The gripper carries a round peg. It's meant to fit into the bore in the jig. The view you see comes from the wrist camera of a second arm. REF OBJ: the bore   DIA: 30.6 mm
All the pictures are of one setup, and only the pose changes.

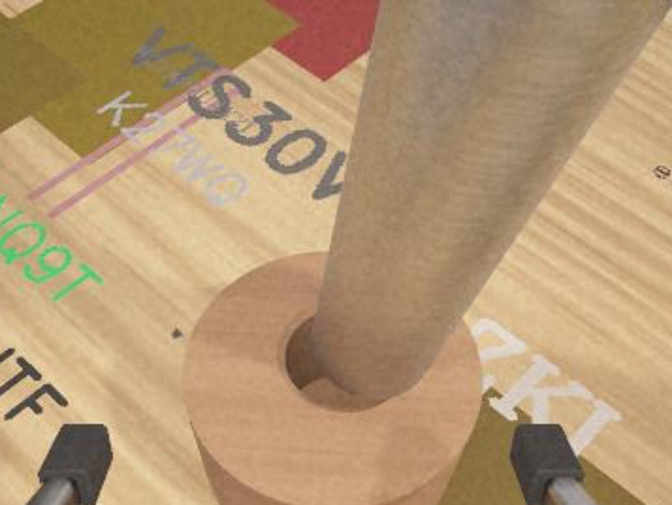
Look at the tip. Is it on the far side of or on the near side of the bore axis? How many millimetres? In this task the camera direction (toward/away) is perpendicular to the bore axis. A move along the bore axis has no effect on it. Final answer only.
0.1 mm to the near side

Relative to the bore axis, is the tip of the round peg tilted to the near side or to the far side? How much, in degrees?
10° to the far side
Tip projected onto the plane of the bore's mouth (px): (370, 356)

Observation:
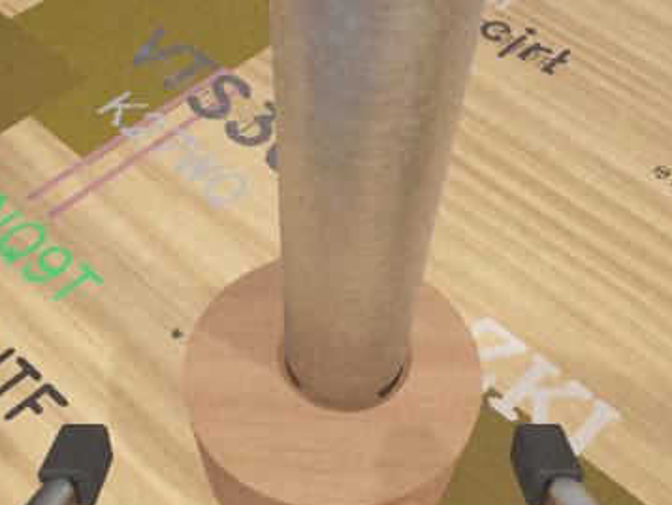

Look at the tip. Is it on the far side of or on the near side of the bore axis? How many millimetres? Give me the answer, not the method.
0.0 mm

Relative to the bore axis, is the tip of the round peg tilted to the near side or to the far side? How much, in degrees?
0°
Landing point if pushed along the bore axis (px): (344, 352)

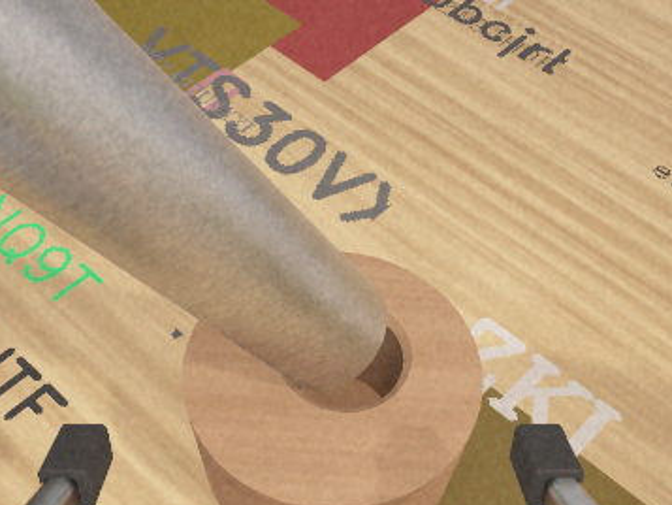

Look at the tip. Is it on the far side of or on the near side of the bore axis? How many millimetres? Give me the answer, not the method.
0.0 mm

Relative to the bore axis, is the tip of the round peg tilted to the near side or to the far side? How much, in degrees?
9° to the far side
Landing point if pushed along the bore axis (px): (330, 351)

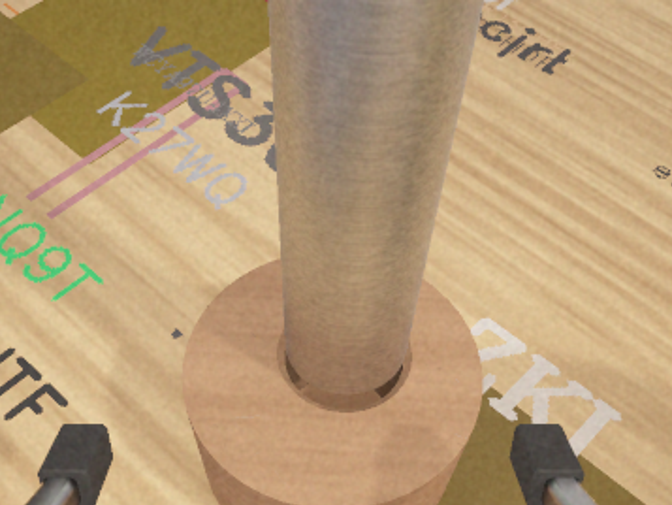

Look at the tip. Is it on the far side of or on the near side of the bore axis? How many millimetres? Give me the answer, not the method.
0.0 mm

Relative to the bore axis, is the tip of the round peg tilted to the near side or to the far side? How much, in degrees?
0°
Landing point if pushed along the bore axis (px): (344, 353)

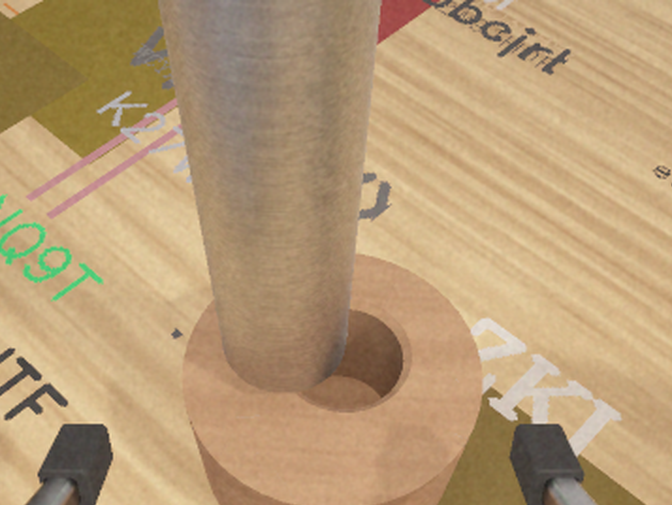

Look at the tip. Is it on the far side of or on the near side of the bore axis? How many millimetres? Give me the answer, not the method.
1.2 mm to the near side

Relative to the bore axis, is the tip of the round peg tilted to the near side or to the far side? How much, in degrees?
2° to the far side
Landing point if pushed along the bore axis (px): (285, 355)

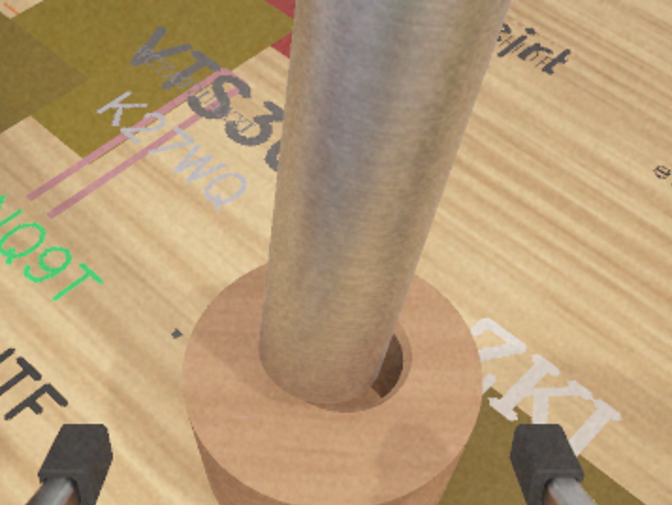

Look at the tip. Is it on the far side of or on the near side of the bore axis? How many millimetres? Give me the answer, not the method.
4.8 mm to the near side

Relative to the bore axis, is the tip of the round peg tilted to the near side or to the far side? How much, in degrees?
5° to the near side
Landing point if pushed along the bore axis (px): (320, 367)

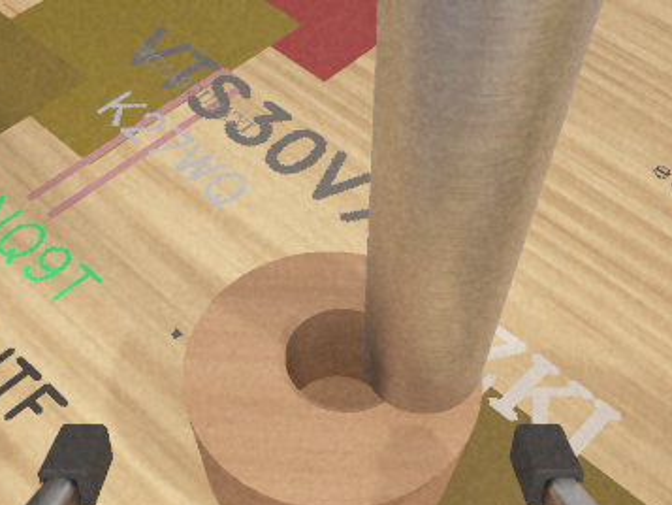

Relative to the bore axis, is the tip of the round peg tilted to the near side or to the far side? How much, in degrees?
0°
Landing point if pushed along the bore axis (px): (421, 363)

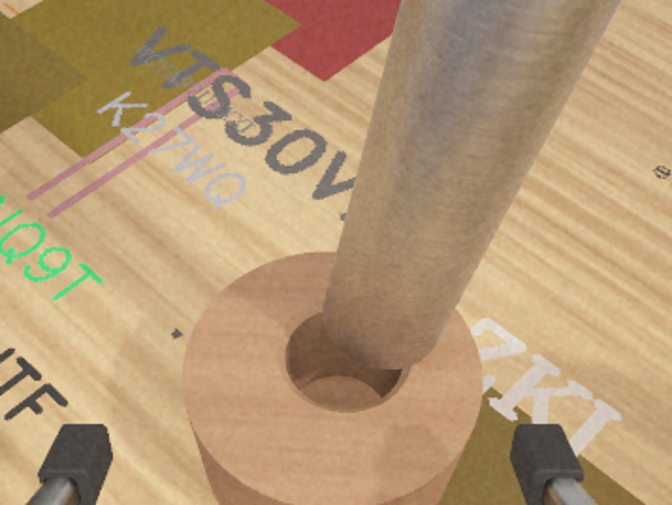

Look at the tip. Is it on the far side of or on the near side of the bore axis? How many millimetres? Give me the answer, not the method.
7.9 mm to the far side

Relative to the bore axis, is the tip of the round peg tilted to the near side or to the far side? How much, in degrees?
0°
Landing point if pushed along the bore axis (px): (379, 331)
